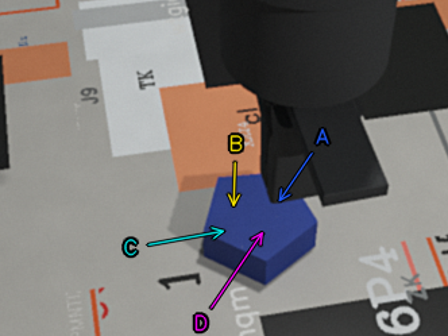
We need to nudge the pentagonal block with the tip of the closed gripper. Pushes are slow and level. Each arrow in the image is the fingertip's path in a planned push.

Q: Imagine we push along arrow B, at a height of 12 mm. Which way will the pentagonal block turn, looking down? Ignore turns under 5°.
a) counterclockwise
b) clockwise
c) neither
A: a
